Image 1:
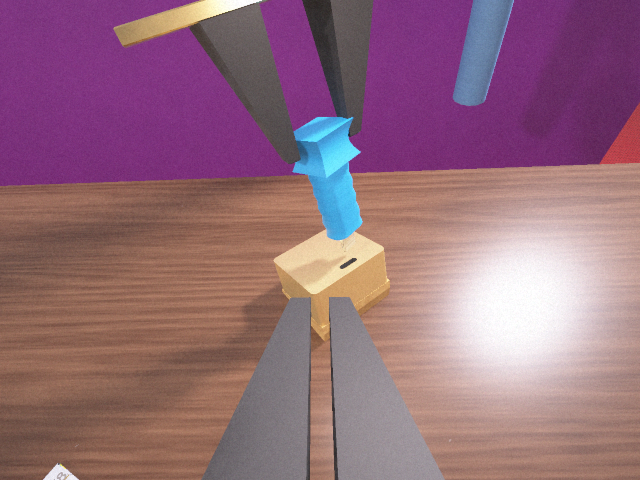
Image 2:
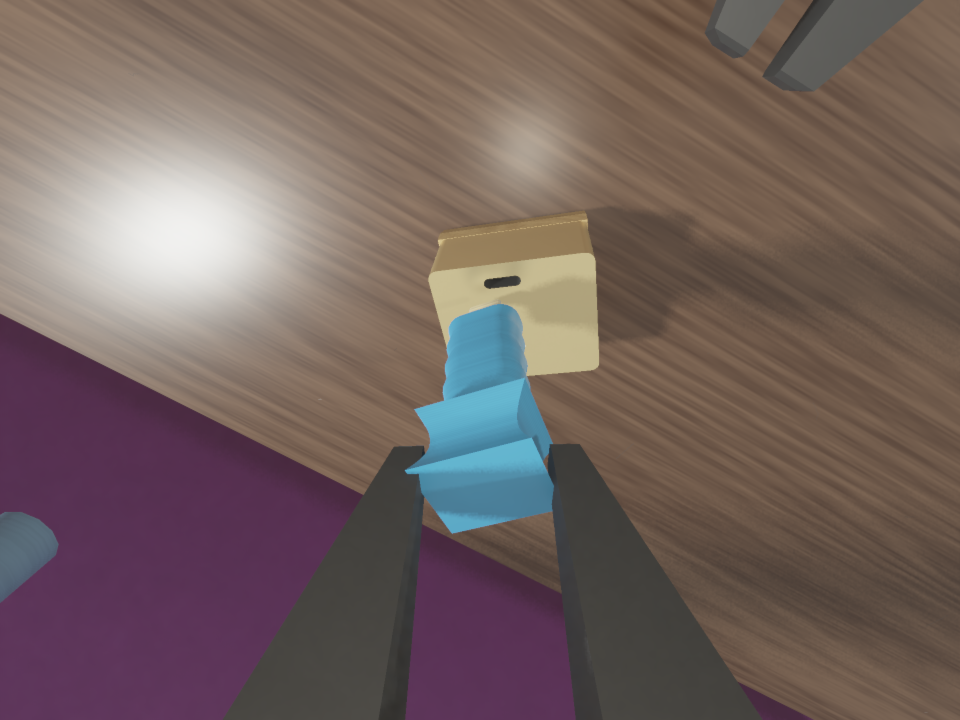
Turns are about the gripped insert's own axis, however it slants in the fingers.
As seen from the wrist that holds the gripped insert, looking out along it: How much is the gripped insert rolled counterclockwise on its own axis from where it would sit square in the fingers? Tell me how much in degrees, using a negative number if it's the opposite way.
20

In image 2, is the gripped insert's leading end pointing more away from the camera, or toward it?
away

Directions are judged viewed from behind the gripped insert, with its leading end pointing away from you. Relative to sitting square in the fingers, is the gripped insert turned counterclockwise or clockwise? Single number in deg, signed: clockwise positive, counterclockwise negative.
-20

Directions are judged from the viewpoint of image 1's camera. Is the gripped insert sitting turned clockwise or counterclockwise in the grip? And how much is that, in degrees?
20° counterclockwise
